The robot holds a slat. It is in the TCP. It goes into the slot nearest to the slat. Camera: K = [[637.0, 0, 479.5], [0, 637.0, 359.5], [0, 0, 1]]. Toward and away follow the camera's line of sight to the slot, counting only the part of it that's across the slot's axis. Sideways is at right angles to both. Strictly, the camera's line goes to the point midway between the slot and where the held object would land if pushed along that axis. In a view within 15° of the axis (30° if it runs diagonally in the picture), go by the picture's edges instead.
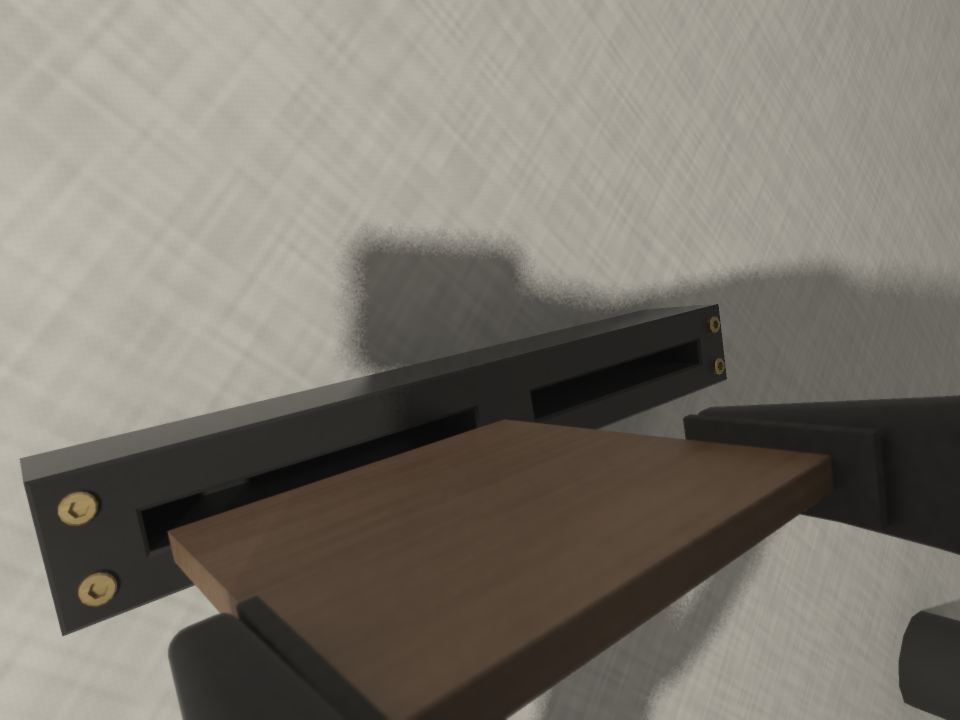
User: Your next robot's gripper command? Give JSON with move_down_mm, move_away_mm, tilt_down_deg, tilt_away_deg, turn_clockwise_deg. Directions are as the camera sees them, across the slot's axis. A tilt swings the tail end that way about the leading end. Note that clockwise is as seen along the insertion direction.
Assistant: {"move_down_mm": 0.0, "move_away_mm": -0.5, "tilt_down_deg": 0, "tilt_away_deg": 0, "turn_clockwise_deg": 0}

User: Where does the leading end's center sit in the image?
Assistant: (366, 478)

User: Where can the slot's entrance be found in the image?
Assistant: (339, 469)

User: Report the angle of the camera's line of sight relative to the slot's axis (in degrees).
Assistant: 26

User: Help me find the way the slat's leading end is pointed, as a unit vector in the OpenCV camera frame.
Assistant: [-0.60, 0.00, 0.80]

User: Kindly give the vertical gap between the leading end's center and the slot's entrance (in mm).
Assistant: 10.2

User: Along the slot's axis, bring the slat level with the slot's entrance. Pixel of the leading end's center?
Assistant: (341, 470)

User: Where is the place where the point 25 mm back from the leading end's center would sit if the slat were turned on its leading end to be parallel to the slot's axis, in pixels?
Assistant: (447, 505)

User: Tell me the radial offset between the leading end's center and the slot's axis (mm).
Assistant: 0.5
